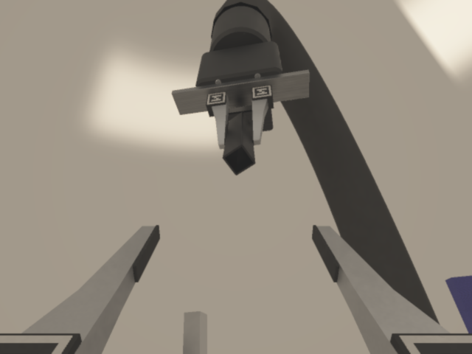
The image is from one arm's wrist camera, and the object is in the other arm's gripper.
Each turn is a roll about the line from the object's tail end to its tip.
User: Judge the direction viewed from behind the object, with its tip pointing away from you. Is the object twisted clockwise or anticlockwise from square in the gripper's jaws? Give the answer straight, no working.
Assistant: clockwise

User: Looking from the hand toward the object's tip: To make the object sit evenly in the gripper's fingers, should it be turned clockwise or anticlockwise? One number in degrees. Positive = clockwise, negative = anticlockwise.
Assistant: -26

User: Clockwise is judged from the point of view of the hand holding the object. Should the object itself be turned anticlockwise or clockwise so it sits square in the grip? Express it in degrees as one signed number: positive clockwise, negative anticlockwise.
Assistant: -26
